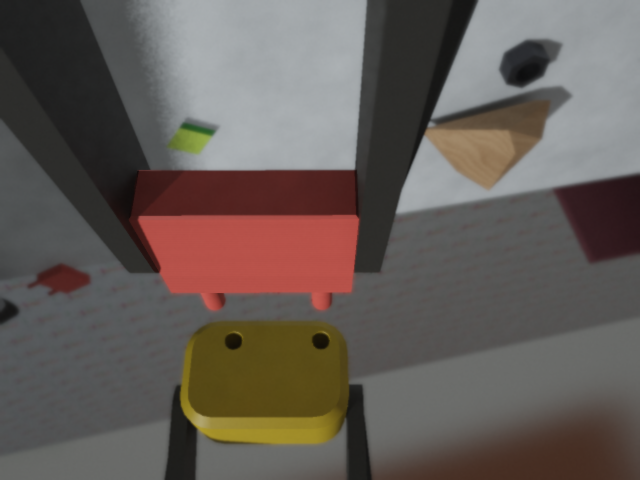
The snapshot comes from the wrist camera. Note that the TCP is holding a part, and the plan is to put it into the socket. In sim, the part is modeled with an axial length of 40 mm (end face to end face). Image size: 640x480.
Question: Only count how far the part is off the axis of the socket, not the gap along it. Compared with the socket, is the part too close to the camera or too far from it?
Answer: Too close

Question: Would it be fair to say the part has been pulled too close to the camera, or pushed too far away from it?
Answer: pulled

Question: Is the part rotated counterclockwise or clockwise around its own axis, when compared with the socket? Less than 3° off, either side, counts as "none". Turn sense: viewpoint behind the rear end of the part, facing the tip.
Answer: none

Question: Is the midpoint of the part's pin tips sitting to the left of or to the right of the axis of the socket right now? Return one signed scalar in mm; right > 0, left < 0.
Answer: 0.0
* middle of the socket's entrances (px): (277, 340)
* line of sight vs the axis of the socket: 19°
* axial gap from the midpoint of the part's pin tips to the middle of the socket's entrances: 28.1 mm
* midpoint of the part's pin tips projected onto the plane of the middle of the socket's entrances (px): (278, 345)
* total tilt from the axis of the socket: 0°
